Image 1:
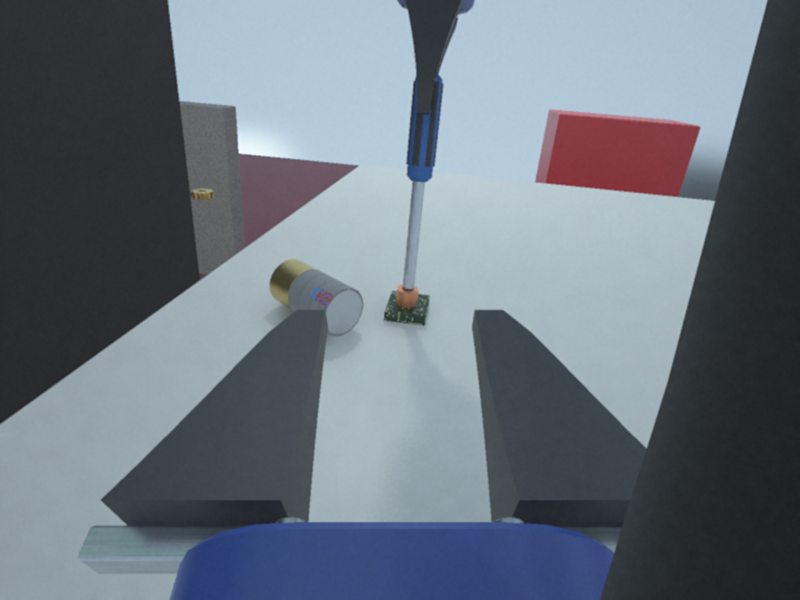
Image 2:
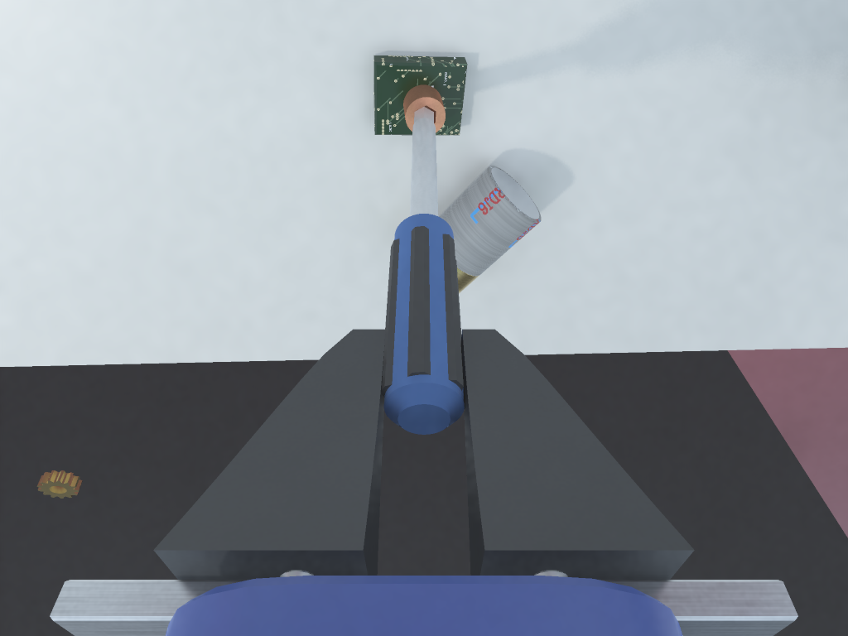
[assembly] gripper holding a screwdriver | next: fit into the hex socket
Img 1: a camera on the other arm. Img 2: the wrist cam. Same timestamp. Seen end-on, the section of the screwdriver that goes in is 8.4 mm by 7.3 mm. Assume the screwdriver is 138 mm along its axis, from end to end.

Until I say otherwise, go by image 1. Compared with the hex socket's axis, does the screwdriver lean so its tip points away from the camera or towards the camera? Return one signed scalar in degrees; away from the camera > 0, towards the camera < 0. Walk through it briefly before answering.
If it were straight, the screwdriver would be seen about 66° from end-on
It's seen about 72° from end-on
Its back end leans 72 - 66 = 6° away from the camera, so its tip points towards the camera
So: -6

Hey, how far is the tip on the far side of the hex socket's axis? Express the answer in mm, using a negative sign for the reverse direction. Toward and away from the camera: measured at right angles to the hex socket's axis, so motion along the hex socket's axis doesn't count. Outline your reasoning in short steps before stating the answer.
Image 1: tip at (408, 287), hex socket at (407, 288)
Image 2: tip at (424, 116), hex socket at (425, 117)
Let g be the gap along the axis, d the offset away from image 1's camera, and s the offset to the right in image 1
s ≈ 0.4 mm
In image 1 it looks 0.7 mm out along the axis: 0.91 g + 0.41 d = 0.7
In image 2 it looks -0.5 mm across the axis (right is positive): -0.98 d + 0.18 s = -0.5
Solving: g = 0.5 mm, d = 0.6 mm
So: 0.6

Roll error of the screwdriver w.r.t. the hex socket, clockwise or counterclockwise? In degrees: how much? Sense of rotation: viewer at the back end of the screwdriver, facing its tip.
counterclockwise, 3 degrees

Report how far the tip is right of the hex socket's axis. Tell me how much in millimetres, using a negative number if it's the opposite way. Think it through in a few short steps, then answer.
Tip at (408, 287), hex socket at (407, 288)
Gap along the axis ≈ 0.5 mm
Pushed straight in, it lands at (408, 288)
Its miss has a component of 0.5 px right
Scale that way ≈ 1.42 px/mm
Offset = 0.5 / 1.42 = 0.4 mm
So: 0.4
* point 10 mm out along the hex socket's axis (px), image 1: (408, 275)
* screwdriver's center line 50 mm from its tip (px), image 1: (415, 216)
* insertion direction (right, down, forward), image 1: [-0.07, 0.90, 0.43]
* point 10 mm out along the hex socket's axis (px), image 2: (428, 129)
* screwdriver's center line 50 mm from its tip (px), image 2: (424, 187)
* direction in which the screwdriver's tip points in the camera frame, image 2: [0.00, -0.71, 0.71]
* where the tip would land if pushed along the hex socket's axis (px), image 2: (423, 116)

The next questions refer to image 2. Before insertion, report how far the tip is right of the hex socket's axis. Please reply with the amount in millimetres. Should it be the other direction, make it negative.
-0.5

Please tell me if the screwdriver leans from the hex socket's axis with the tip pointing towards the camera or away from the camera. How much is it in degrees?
away, 1 degree
